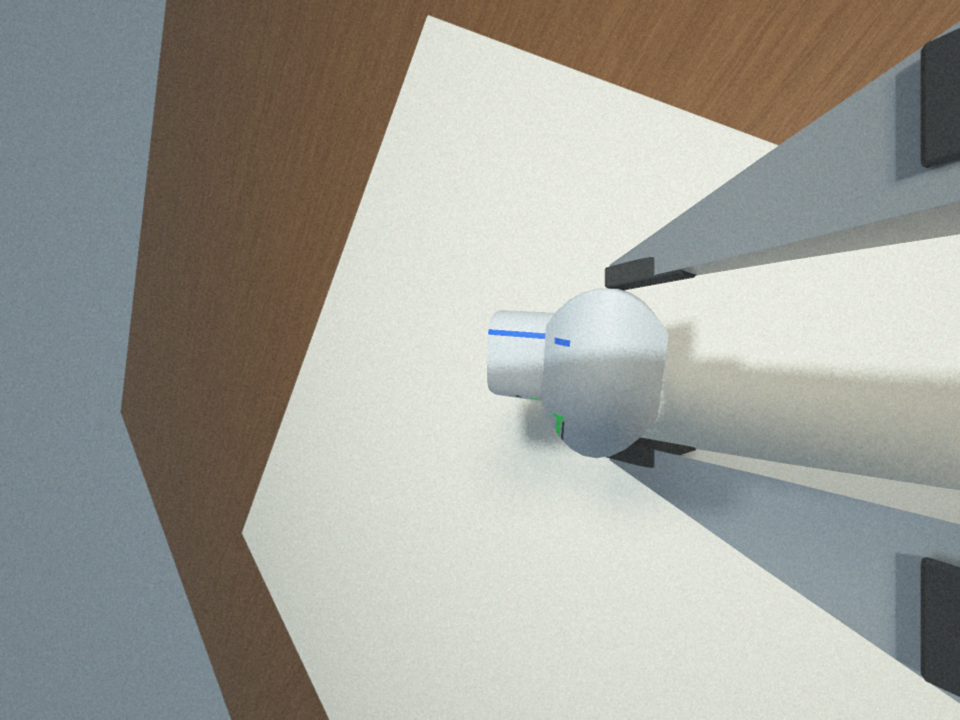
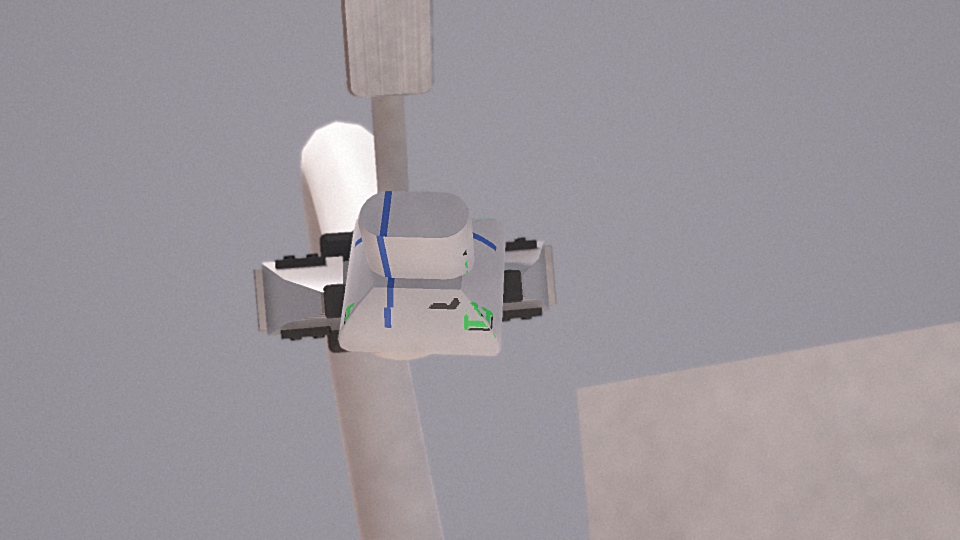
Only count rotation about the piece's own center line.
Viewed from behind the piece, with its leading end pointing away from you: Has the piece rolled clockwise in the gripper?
No

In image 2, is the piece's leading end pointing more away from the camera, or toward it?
Toward
